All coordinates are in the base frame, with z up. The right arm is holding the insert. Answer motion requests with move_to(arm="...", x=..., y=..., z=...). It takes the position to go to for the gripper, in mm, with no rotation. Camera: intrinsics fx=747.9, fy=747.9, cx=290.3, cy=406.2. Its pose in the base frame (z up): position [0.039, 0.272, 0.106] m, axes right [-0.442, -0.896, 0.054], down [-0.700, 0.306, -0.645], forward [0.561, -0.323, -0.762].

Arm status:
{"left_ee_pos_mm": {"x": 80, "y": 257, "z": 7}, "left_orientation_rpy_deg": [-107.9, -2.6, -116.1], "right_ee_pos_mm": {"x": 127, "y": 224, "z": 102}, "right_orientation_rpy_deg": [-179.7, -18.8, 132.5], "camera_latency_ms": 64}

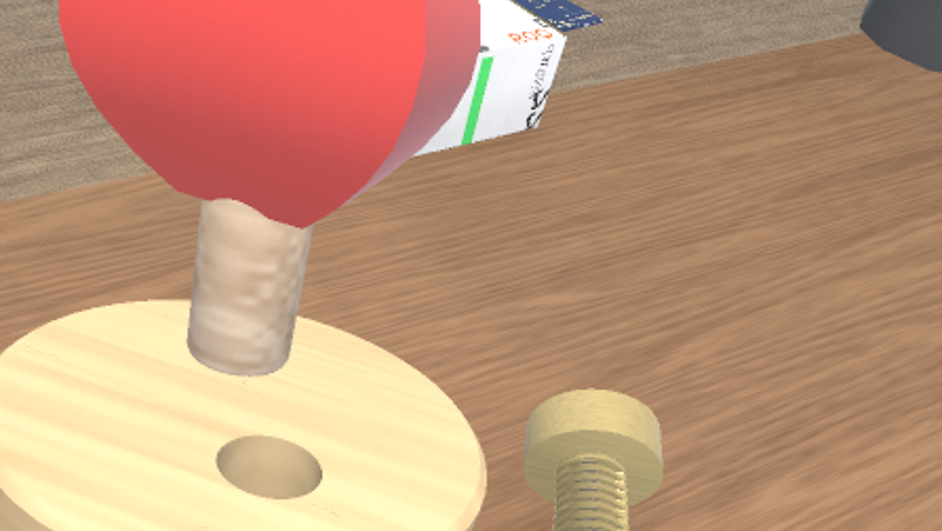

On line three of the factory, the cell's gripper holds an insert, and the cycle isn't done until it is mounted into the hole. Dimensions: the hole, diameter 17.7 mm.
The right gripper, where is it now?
{"x": 127, "y": 224, "z": 102}

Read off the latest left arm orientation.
[-107.9, -2.6, -116.1]

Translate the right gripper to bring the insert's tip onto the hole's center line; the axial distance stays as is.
move_to(arm="right", x=123, y=217, z=101)

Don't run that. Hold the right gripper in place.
move_to(arm="right", x=127, y=224, z=102)
